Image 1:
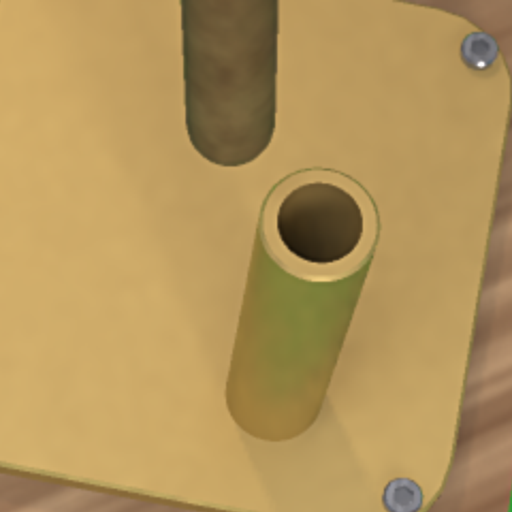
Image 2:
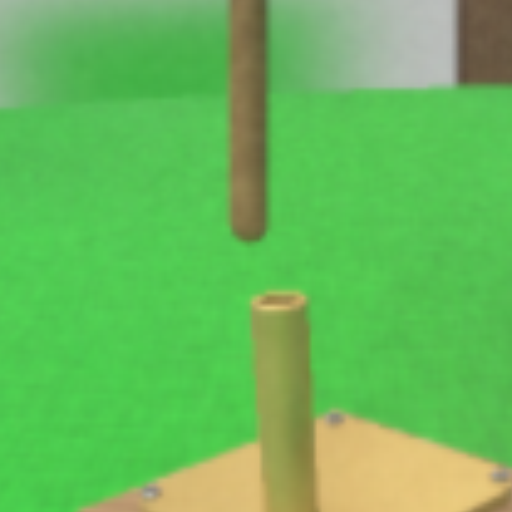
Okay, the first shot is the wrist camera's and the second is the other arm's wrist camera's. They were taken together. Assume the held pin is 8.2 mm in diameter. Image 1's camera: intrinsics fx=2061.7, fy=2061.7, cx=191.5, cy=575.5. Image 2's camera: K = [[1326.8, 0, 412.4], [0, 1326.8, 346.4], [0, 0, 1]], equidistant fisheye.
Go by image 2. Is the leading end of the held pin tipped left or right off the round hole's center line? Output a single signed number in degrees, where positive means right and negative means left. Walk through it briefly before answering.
Leading end at (249, 242)
30 mm back along its center line: (248, 100)
If it were straight, that would be at (242, 101)
The difference has a component of 6.0 px right
At about 4.82 px/mm, that's 6.0 / 4.82 = 1.2 mm
Its upper end leans asin(1.2 / 30) = 2° that way, so its leading end points left
Answer: -2

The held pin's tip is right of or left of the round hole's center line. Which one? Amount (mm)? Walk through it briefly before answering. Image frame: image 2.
Leading end at (249, 242), round hole at (278, 300)
Gap along the axis ≈ 10.5 mm
Pushed straight in, it lands at (252, 290)
Its miss has a component of 25.8 px left
Scale that way ≈ 4.76 px/mm
Offset = 25.8 / 4.76 = 5.4 mm
Answer: Left, 5.4 mm

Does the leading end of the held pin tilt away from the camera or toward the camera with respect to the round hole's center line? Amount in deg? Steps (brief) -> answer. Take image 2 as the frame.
If it were straight, the held pin would be seen about 76° from end-on
It's seen about 85° from end-on
Its upper end leans 85 - 76 = 9° away from the camera, so its leading end points toward the camera
Answer: Toward, 9°

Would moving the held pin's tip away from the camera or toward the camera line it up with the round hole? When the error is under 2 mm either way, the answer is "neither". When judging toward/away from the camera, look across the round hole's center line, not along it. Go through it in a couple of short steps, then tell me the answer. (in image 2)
Image 2: leading end at (249, 242), round hole at (278, 300)
Image 1: leading end at (230, 145), round hole at (320, 222)
Let g be the gap along the axis, d the offset away from image 2's camera, and s the offset to the right in image 2
s ≈ -5.4 mm
In image 2 it looks 12.4 mm out along the axis: 0.96 g + 0.28 d = 12.4
In image 1 it looks -9.9 mm across the axis (right is positive): -0.81 d + 0.59 s = -9.9
Solving: g = 10.5 mm, d = 8.3 mm
Answer: Toward

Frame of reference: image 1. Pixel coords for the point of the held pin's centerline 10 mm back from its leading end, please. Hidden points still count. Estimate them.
(230, 81)

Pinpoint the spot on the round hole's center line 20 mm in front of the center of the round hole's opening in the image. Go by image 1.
(344, 132)

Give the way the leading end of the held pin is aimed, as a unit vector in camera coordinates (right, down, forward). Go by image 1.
[0.02, 0.37, 0.93]

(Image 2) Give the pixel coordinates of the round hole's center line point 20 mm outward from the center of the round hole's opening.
(273, 205)

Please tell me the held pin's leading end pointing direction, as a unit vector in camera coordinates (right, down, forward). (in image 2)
[0.00, 0.99, 0.16]

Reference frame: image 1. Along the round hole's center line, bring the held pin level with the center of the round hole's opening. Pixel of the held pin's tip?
(223, 192)

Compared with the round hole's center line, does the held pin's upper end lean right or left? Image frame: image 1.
Left

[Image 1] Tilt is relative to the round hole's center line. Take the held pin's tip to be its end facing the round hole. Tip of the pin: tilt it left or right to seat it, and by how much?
Left by 6°
